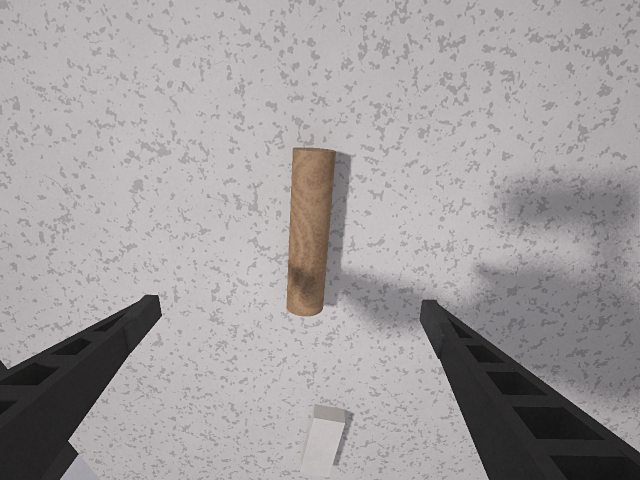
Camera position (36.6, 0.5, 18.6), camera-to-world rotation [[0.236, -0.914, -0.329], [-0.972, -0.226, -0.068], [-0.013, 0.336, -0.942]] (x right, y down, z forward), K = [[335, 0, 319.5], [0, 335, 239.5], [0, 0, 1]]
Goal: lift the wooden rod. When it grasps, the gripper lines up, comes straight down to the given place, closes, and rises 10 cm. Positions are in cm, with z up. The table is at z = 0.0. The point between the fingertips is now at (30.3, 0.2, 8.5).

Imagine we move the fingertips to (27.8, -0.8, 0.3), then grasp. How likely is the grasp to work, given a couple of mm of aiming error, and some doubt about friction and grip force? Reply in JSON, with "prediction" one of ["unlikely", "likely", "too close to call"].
{"prediction": "likely"}

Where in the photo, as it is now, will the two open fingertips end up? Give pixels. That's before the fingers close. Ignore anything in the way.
(235, 274) and (384, 277)
